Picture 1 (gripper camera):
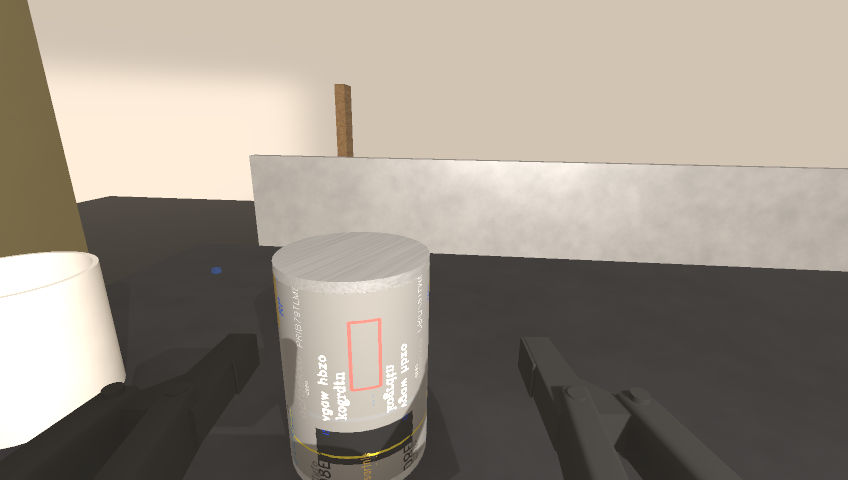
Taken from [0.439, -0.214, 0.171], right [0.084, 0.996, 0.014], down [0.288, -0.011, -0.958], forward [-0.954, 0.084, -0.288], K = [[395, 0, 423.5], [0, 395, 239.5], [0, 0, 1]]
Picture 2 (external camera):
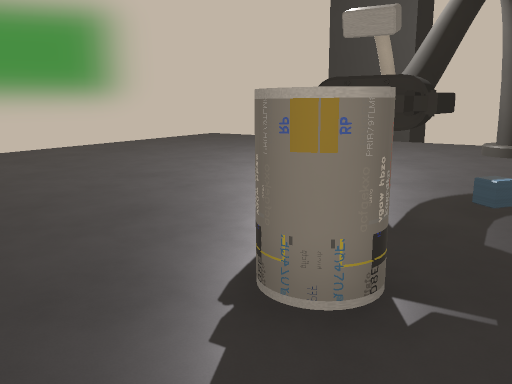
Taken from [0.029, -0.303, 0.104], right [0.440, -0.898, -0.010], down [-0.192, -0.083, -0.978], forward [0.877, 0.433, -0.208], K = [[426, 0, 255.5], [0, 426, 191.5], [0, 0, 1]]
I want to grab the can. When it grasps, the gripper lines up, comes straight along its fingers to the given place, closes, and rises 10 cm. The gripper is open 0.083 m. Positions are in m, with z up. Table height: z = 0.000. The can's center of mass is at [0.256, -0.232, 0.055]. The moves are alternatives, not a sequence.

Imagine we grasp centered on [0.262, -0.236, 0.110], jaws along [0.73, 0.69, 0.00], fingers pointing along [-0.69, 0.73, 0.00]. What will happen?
It's held firmly, and lifts cleanly.

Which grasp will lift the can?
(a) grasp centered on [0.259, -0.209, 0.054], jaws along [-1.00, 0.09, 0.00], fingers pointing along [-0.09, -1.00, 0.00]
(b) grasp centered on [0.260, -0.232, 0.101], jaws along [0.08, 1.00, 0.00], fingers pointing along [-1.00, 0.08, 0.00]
(b)
